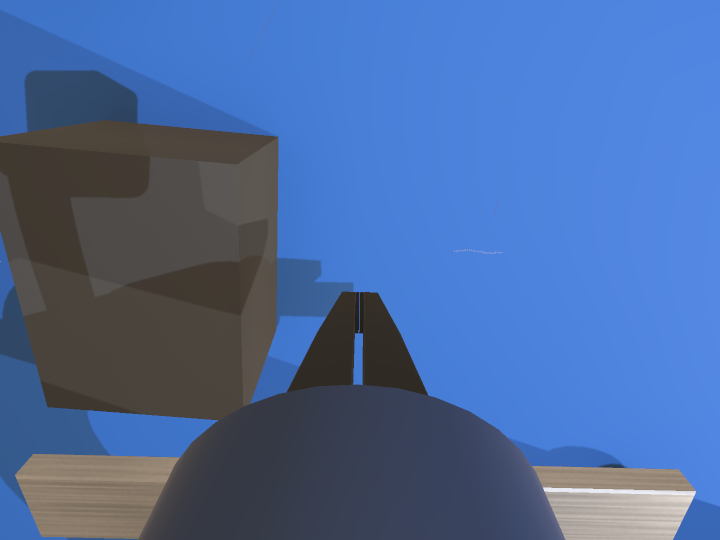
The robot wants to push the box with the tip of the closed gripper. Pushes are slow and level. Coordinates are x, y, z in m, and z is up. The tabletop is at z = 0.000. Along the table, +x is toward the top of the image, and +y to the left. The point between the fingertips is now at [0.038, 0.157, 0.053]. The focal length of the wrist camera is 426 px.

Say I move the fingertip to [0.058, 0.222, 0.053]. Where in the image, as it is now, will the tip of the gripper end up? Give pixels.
[190, 250]

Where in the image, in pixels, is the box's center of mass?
[170, 263]

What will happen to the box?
It slides, and turns counterclockwise by about 15° (seen from above).
